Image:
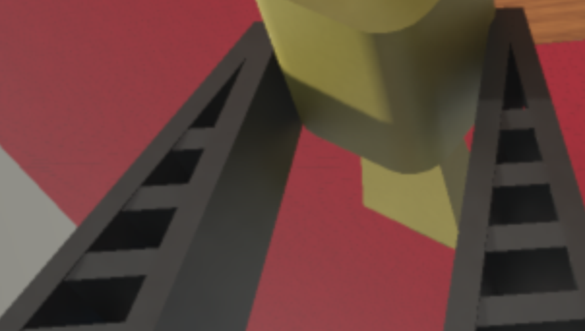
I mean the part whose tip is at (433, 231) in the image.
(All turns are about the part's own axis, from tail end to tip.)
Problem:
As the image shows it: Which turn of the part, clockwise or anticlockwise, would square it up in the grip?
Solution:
anticlockwise
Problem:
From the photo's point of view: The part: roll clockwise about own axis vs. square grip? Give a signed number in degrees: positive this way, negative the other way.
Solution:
27.9
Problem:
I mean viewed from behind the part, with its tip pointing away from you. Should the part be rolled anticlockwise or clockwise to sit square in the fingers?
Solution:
anticlockwise
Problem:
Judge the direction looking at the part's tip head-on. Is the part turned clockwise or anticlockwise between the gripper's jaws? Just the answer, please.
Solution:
anticlockwise
